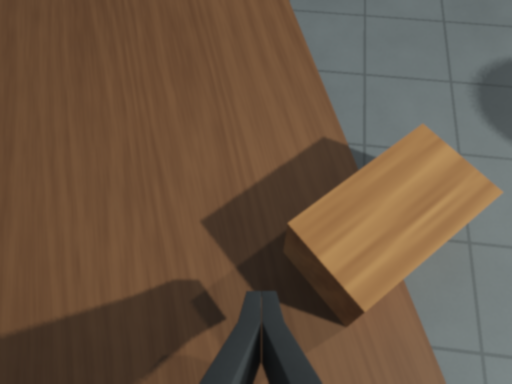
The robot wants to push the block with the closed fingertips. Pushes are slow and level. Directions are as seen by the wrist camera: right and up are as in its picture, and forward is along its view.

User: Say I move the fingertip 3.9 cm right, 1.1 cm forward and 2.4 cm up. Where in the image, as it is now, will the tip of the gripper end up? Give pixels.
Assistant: [363, 239]

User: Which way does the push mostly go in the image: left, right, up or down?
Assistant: right

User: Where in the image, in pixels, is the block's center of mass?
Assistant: [385, 224]

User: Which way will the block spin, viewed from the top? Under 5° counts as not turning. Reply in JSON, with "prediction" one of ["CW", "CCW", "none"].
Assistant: {"prediction": "none"}

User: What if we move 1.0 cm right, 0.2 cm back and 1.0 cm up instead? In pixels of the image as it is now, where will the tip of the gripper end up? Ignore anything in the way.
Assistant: [290, 283]

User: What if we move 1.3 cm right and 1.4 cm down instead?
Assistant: [297, 349]

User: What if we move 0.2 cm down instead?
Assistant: [261, 317]
